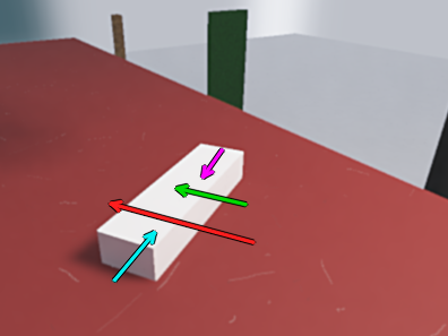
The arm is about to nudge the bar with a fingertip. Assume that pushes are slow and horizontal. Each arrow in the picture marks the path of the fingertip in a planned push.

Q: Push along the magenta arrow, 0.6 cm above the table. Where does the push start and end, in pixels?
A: From [221, 150] to [203, 176]

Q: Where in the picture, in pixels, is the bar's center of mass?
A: [183, 199]

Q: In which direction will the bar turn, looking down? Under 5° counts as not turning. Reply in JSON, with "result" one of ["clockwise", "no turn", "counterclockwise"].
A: {"result": "no turn"}
